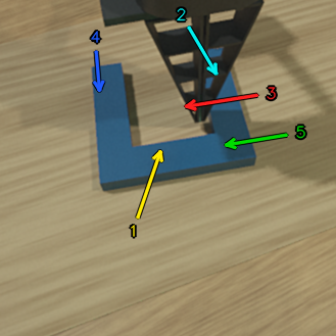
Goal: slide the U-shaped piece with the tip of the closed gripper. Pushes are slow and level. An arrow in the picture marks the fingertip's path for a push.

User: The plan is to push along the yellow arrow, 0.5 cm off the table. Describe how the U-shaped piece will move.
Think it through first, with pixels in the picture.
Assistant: The push goes from (137, 217) to (160, 151).
In the picture, it goes mostly up.
The center of mass is at (170, 123).
The push's line passes through the center of mass.
Pushing up, through the center of mass, slides it with almost no turn.
Answer: It slides along with almost no turn.
